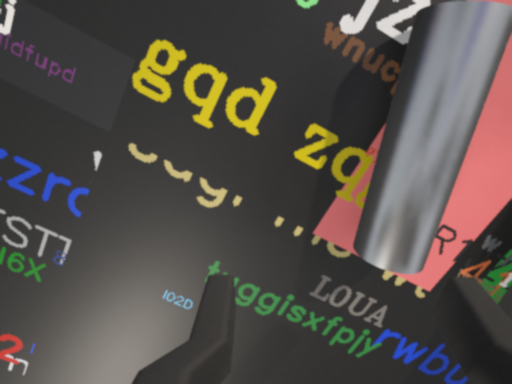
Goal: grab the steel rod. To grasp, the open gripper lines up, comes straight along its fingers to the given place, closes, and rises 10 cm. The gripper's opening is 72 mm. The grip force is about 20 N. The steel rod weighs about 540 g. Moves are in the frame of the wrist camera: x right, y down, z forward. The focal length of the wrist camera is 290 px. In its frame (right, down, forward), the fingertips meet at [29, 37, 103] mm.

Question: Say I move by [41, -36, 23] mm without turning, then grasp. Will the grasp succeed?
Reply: Yes.
